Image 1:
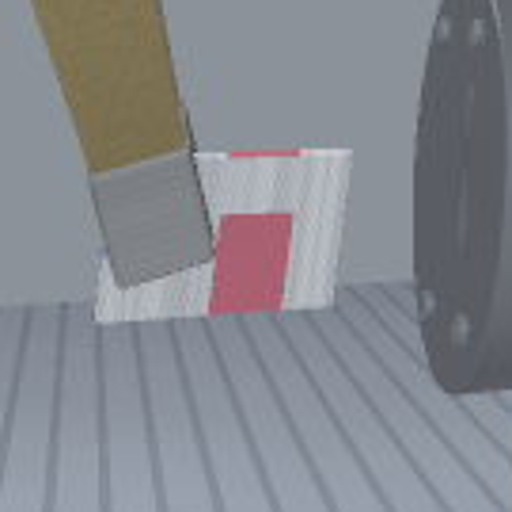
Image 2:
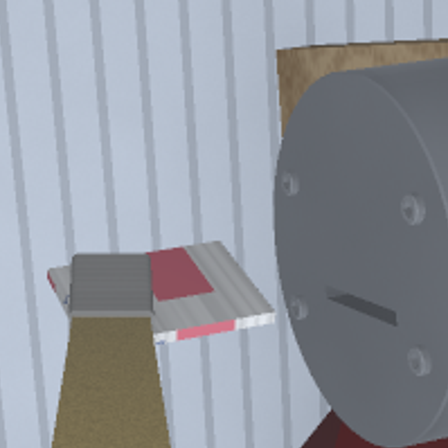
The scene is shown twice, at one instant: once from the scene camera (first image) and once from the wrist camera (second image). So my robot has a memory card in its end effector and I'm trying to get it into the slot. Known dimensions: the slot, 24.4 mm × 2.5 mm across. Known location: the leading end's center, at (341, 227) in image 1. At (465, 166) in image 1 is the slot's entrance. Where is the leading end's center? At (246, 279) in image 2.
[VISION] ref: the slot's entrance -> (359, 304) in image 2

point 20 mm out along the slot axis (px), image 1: (326, 171)
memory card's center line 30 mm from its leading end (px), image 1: (118, 239)
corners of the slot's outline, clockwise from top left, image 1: (468, 83), (472, 83), (462, 252), (459, 250)
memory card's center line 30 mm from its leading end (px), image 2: (78, 309)
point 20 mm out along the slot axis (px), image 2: (249, 325)
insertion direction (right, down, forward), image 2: [0.95, -0.17, 0.25]
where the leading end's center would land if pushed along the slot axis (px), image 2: (333, 264)
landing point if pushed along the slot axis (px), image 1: (454, 221)
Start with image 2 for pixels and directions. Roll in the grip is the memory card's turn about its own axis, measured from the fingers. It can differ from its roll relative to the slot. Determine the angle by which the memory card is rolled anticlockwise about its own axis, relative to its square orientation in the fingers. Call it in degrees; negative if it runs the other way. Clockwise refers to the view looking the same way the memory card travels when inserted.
0
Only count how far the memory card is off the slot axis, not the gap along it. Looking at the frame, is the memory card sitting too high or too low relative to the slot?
Too high
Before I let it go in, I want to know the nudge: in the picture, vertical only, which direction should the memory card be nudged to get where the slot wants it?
Down
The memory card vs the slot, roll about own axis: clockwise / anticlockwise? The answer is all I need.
clockwise
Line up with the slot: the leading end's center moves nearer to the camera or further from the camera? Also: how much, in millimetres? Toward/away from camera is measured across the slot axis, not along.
nearer, 7 mm
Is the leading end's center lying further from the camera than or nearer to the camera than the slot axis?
further
